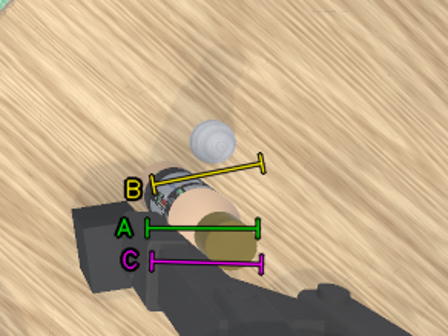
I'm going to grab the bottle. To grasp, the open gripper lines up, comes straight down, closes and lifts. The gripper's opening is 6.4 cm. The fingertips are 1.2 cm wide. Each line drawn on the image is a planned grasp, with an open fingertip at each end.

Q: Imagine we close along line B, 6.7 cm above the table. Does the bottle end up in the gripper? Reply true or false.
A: false
